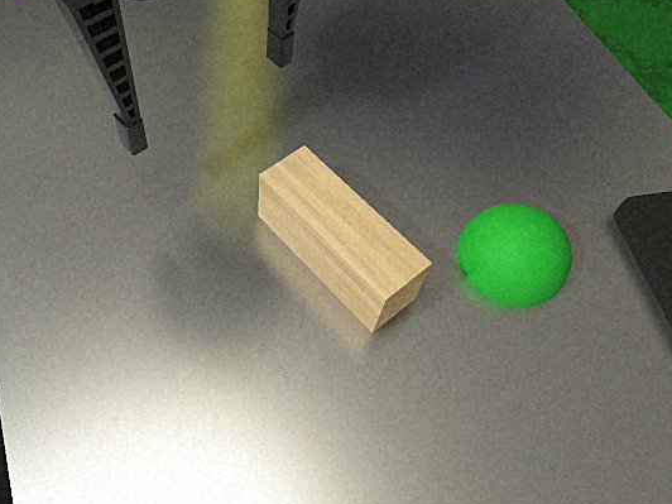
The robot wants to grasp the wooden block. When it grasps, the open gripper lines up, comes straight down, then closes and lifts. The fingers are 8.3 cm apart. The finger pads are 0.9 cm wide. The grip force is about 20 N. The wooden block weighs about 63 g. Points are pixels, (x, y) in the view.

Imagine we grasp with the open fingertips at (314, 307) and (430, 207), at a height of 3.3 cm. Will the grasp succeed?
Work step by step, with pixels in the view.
Way in: clear.
The fingers overlap it by 0.5 cm from their tips.
Width at the pads: 3.0 cm
Once gripped, the pads press on it head-on.
Weight: about 63 g
Center of mass: (337, 237), 2.4 cm horizontally from the middle of where it's gripped
The pads can hold that.
Answer: Yes.
